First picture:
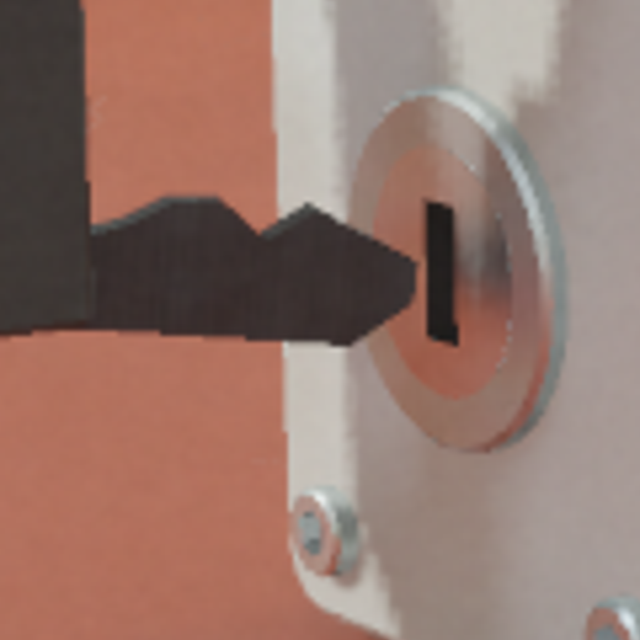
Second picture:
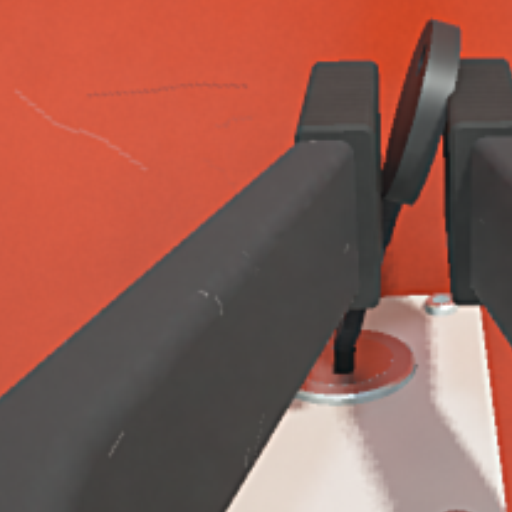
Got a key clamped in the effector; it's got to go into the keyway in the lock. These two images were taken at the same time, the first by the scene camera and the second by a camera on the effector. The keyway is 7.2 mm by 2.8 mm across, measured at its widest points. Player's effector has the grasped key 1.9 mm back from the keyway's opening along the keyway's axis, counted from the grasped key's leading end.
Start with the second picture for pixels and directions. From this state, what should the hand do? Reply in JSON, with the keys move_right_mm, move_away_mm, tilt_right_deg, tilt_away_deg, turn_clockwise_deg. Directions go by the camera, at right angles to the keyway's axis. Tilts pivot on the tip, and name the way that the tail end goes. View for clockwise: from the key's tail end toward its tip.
{"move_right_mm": 0.1, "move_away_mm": -0.1, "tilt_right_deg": -19, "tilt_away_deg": 10, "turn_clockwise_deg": 0}
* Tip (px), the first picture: (410, 279)
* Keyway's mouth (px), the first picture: (441, 272)
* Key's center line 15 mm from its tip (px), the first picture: (111, 258)
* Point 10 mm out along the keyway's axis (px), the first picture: (270, 298)
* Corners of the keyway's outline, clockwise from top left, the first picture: (424, 198), (455, 206), (458, 347), (428, 338)
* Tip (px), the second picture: (342, 347)
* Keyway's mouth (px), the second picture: (344, 360)
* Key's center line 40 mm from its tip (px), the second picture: (431, 78)
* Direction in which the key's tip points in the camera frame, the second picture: [-0.28, 0.88, 0.38]
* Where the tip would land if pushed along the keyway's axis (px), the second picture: (343, 360)
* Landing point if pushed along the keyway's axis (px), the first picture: (442, 274)
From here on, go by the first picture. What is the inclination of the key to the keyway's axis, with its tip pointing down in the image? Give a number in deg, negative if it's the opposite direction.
12
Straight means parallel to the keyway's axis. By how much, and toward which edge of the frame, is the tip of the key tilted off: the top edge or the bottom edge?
12° toward the bottom edge
